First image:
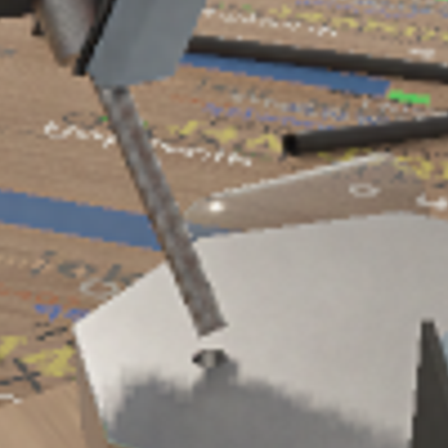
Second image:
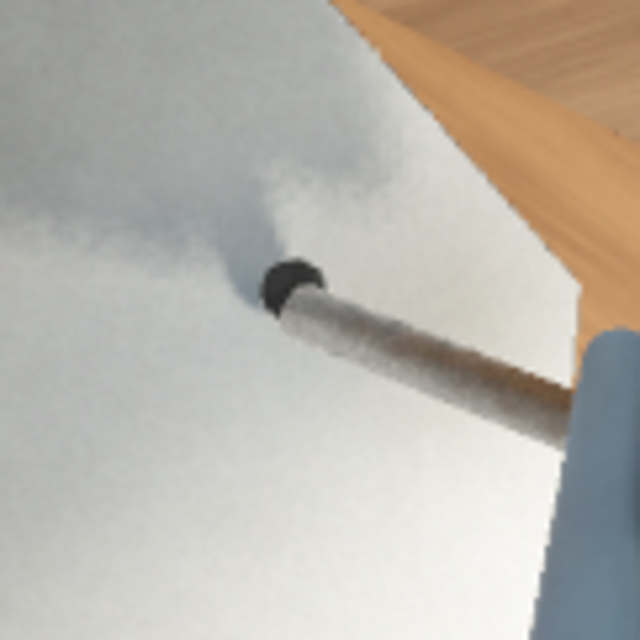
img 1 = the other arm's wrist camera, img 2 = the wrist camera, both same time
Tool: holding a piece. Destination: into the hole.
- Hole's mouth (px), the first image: [210, 357]
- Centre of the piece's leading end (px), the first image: [213, 331]
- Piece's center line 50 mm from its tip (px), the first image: [82, 20]
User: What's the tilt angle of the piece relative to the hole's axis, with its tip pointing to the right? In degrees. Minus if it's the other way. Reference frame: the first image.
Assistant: +20
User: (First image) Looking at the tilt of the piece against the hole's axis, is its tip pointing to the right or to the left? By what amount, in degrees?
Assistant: Right, 20 degrees
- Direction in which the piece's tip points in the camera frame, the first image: [0.39, 0.92, 0.03]
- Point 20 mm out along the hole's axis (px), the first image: [203, 236]
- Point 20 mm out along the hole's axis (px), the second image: [342, 324]
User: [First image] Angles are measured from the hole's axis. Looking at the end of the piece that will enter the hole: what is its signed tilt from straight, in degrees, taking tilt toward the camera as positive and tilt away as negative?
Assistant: 26°
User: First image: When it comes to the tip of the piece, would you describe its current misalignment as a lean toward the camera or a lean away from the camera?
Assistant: Toward
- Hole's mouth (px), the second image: [294, 290]
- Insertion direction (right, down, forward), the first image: [0.06, 0.88, 0.47]
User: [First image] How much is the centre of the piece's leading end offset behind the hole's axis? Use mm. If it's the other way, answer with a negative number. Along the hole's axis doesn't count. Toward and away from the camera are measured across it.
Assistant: +1
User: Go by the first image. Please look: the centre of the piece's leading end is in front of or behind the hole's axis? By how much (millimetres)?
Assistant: Behind, 1 mm
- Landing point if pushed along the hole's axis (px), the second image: [294, 306]
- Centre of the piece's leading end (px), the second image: [303, 312]
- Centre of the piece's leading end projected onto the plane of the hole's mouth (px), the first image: [214, 353]
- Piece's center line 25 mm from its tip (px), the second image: [520, 401]
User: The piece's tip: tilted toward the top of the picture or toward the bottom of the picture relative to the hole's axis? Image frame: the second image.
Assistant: Up
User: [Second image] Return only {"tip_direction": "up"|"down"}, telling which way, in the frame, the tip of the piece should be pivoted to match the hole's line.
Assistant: {"tip_direction": "down"}
